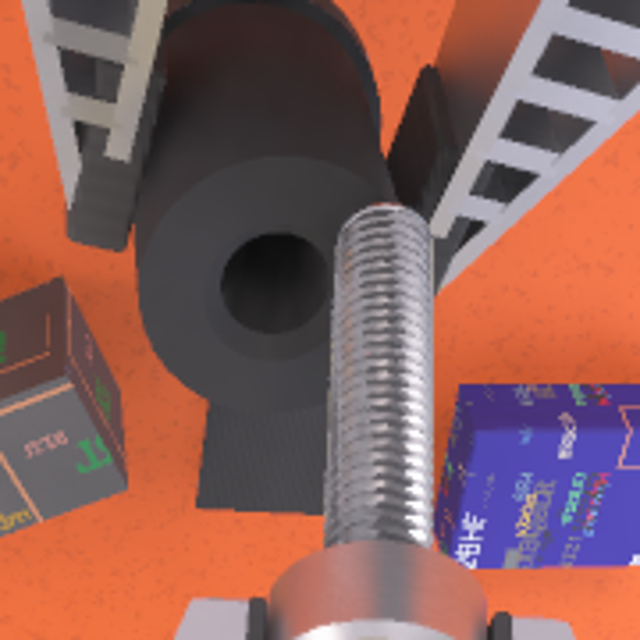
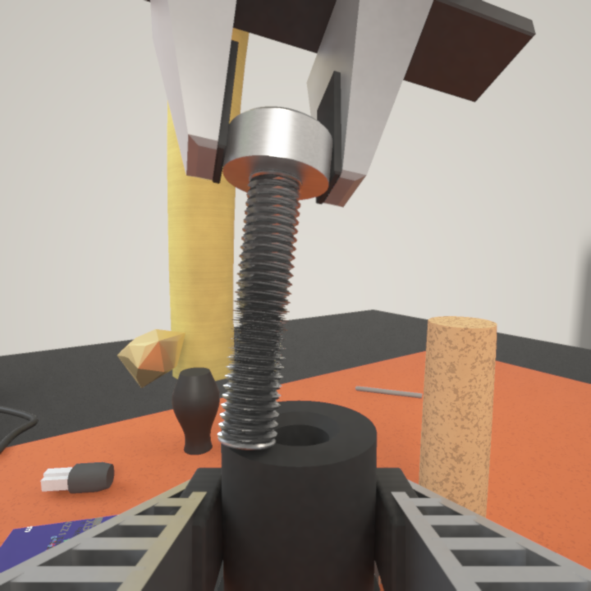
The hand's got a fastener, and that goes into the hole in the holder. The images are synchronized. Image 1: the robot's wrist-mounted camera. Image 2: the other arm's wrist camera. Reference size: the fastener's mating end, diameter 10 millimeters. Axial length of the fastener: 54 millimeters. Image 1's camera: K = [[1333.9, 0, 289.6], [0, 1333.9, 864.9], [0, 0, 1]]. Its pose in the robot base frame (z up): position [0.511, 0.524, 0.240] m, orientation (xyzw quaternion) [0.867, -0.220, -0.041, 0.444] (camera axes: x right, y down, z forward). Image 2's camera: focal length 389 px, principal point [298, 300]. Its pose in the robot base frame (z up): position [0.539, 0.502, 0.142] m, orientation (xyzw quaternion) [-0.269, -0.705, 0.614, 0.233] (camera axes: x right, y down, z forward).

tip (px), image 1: [384, 242]
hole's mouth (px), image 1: [277, 295]
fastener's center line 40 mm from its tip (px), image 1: [377, 559]
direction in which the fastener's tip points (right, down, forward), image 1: [0.05, -0.90, 0.43]
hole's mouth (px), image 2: [298, 427]
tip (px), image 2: [246, 442]
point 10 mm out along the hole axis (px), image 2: [298, 375]
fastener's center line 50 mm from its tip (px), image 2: [278, 158]
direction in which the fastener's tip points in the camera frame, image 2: [-0.10, 0.99, -0.11]
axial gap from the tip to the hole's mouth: 1.2 mm
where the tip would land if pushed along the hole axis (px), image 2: [246, 448]
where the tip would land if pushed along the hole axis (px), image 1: [383, 236]

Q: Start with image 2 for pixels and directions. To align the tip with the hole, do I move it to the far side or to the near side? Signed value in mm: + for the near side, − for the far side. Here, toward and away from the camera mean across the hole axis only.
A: -8.1

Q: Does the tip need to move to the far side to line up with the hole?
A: yes

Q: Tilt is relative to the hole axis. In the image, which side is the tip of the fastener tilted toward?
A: Left

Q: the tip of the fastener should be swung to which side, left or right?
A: right

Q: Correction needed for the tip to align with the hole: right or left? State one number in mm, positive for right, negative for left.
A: 9.3

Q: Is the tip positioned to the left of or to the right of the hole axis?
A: left

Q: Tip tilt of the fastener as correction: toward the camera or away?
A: As correction, the tip should be tilted 11° away from the camera.

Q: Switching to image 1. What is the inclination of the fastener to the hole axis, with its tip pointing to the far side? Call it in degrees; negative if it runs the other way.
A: -7
